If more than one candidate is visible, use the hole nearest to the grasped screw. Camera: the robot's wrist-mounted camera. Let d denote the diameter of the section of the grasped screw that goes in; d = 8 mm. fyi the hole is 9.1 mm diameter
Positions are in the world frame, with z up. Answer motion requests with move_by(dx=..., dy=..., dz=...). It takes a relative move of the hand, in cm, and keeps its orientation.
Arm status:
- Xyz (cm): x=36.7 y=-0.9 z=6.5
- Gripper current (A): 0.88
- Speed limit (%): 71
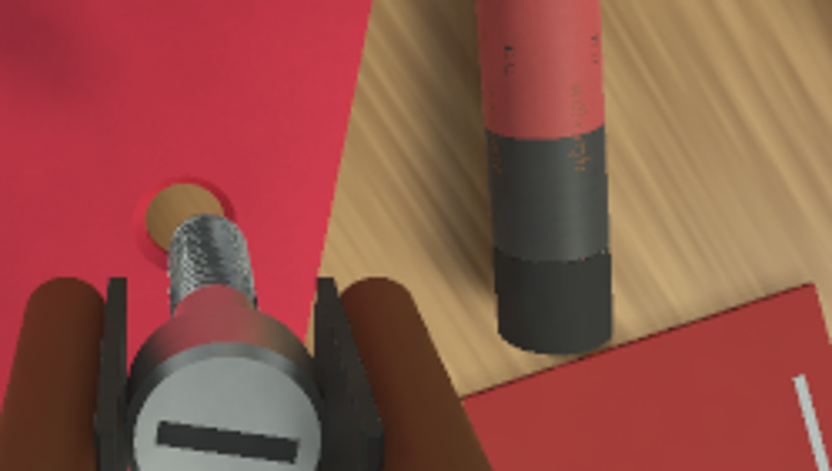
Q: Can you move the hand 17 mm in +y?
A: move_by(dx=0.0, dy=1.7, dz=0.0)
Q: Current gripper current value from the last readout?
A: 0.88 A
